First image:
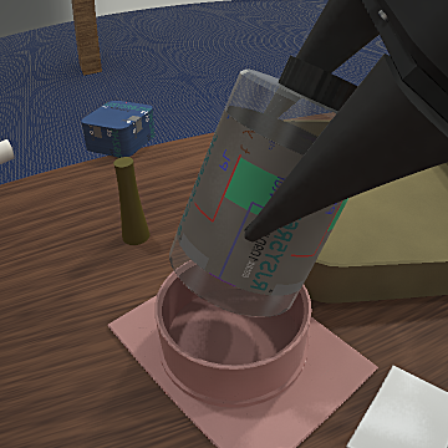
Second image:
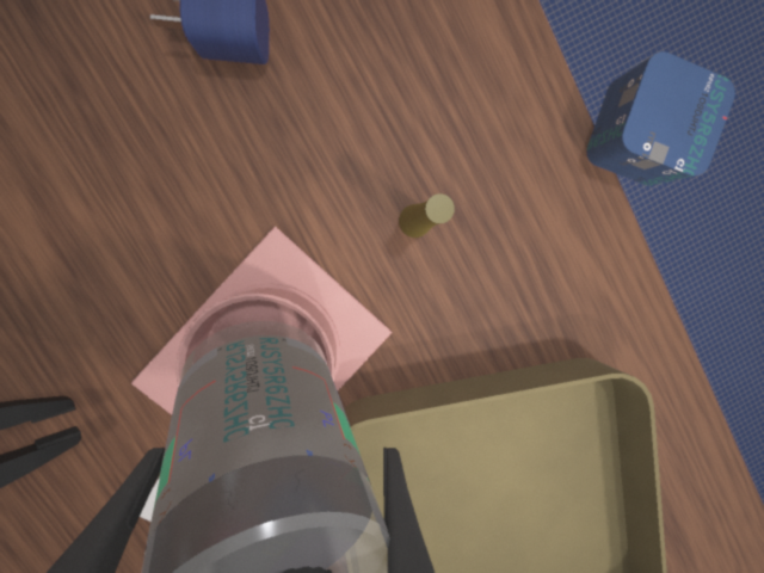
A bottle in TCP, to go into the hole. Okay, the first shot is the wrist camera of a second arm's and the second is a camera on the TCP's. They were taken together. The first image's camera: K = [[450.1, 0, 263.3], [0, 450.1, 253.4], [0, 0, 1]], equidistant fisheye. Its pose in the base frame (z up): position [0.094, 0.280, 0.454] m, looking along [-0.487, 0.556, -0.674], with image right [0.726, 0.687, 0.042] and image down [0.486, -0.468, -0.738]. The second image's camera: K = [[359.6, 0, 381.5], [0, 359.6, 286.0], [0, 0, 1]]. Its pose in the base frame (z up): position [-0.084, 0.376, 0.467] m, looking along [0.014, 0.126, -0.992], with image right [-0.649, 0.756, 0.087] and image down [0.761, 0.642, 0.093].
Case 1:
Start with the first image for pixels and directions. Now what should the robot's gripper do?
Tilt the bottle's tail end 21.6° left and 14.5° closer to the camera, pivoting on its leading end. Shift the bottle 4.1 mm closer to the camera. Then push it straight in.
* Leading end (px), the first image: (231, 276)
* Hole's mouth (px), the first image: (232, 302)
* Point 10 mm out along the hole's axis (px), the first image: (232, 288)
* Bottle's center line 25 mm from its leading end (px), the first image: (252, 231)
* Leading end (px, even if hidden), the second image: (257, 378)
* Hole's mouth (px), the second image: (256, 370)
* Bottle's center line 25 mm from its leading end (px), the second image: (261, 418)
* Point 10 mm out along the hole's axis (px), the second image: (250, 377)
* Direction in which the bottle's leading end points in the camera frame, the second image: [-0.35, -0.42, 0.84]
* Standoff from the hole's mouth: 13.8 mm
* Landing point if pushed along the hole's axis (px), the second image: (264, 368)
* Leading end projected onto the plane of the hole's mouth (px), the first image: (231, 296)
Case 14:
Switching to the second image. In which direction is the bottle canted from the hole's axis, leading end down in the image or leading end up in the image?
Up
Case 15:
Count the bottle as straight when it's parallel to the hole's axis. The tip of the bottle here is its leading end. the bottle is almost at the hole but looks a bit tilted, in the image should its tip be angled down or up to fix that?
its tip should be angled down.
